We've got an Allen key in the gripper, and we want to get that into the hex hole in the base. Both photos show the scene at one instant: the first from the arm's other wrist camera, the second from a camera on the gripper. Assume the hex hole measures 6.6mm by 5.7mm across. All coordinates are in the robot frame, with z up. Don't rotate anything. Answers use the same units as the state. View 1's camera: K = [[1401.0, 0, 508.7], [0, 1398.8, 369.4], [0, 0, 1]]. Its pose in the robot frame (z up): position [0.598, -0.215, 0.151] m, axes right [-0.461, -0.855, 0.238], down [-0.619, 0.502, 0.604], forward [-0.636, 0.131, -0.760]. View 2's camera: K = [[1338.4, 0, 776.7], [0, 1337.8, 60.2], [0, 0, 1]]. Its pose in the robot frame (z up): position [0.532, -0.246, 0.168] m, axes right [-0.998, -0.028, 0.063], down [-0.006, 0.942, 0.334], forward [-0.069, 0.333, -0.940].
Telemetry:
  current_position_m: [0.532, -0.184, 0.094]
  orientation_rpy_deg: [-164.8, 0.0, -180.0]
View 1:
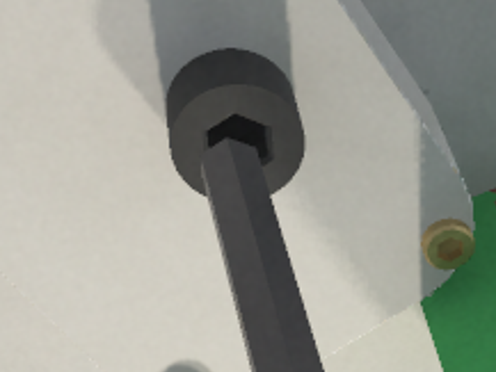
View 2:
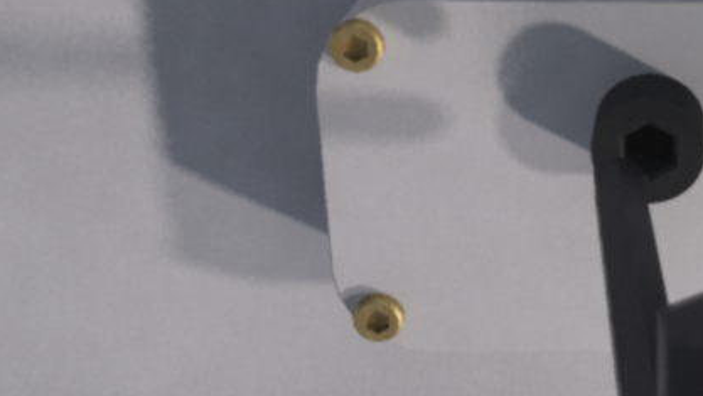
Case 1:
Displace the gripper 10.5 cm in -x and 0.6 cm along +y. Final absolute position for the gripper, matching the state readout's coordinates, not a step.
[0.427, -0.178, 0.094]
